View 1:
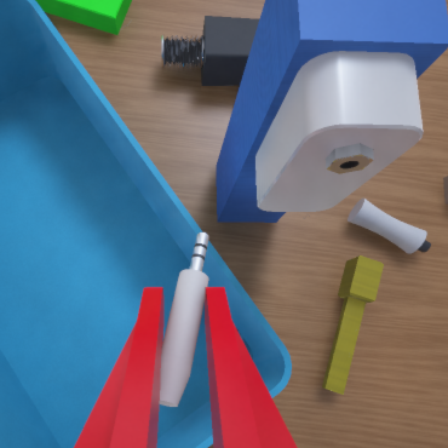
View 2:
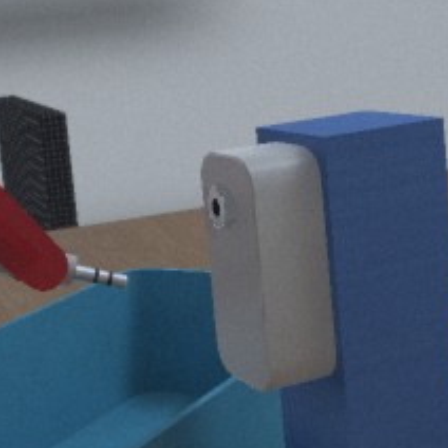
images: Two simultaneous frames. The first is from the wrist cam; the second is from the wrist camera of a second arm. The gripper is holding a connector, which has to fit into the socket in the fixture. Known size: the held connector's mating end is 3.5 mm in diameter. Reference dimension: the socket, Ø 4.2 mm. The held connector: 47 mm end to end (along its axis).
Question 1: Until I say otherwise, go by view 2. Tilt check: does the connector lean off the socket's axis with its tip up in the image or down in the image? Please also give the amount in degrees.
Down, 22 degrees
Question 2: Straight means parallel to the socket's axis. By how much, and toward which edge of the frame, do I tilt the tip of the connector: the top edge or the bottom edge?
22° toward the top edge
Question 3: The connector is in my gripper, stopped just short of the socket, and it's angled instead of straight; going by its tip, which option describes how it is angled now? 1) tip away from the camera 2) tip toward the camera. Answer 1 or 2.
2
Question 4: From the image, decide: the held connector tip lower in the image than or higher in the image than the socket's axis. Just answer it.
Lower
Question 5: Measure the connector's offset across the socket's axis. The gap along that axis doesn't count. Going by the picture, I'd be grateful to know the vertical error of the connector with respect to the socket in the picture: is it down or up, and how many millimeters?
Down, 13.5 mm
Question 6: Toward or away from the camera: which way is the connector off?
Away from the camera
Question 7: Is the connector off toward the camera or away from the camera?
away from the camera
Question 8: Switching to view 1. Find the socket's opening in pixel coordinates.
(349, 164)
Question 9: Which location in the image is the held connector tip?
(203, 234)
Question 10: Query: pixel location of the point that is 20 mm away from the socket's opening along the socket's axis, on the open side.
(356, 248)
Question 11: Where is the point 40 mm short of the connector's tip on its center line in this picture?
(172, 373)
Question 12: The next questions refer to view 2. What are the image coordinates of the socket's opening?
(216, 207)
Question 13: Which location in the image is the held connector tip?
(127, 282)
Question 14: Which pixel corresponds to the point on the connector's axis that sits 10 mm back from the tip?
(88, 274)
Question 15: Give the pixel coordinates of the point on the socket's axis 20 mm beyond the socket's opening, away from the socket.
(134, 222)
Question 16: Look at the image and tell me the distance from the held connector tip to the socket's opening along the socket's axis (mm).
11.3 mm
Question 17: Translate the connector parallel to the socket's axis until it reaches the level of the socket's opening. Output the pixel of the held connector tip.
(168, 274)
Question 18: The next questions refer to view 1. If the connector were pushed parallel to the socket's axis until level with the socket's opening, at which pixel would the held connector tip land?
(202, 196)
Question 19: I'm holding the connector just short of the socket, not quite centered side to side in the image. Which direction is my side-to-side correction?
Rightward.
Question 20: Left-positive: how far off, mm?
37.1 mm
